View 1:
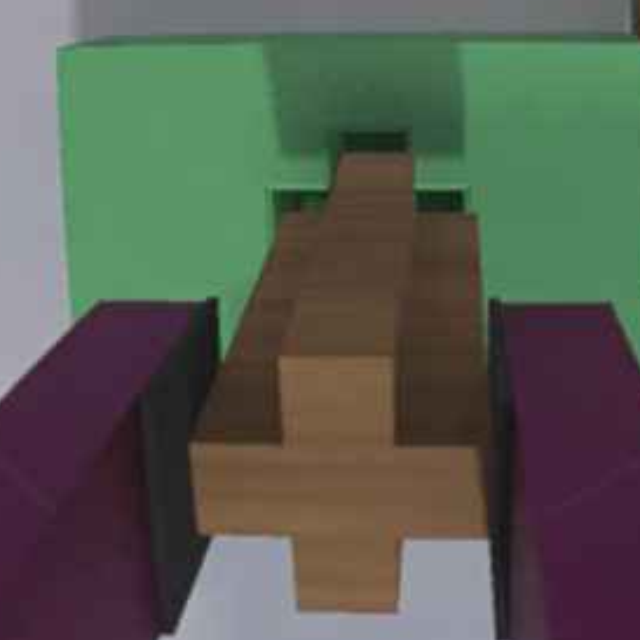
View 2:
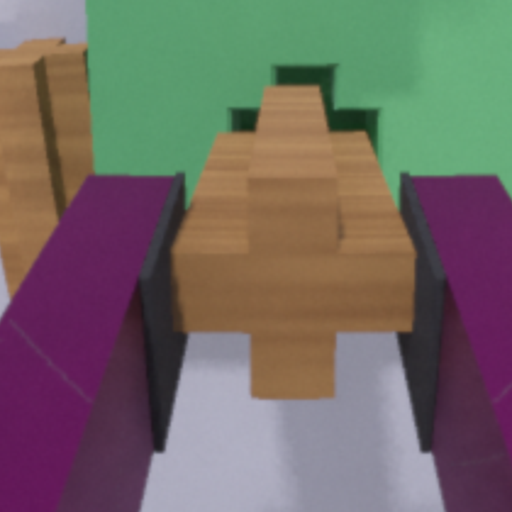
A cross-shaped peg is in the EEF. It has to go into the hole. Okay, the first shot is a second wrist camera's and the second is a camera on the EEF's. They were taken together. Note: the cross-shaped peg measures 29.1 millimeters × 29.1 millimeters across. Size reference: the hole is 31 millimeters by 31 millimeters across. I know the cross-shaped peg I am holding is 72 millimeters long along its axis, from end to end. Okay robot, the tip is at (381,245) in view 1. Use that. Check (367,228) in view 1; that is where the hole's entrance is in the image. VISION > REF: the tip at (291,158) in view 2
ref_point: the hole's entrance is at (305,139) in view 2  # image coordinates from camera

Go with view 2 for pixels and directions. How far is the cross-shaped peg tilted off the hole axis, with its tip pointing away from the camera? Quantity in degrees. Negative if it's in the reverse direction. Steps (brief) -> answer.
If it were straight, the cross-shaped peg would be seen about 20° from end-on
It's seen about 13° from end-on
Its back end leans 20 - 13 = 7° towards the camera, so its tip points away from the camera
Final answer: 7

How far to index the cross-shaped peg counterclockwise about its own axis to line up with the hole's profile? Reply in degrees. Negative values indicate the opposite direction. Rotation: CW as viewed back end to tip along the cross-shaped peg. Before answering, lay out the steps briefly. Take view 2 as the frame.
Across its tip, its midline runs from (218,157) to (365,157)
Matched to the hole, that would run from (218,157) to (365,157)
So it's rolled about 0°
Final answer: 0

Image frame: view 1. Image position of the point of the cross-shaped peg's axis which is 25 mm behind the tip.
(370,309)

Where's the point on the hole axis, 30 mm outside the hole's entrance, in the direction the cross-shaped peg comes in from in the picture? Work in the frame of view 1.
(353,275)

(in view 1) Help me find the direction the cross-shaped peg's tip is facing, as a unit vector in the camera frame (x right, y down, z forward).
[0.00, -0.30, 0.95]

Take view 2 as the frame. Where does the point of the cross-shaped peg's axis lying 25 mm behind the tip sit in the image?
(292,191)

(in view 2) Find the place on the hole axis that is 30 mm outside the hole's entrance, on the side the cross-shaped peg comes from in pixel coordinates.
(307,192)

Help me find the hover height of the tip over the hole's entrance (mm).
11.8

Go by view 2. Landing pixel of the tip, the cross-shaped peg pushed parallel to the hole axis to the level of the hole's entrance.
(291,139)

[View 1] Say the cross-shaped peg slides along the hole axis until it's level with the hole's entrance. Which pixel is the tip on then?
(385,229)
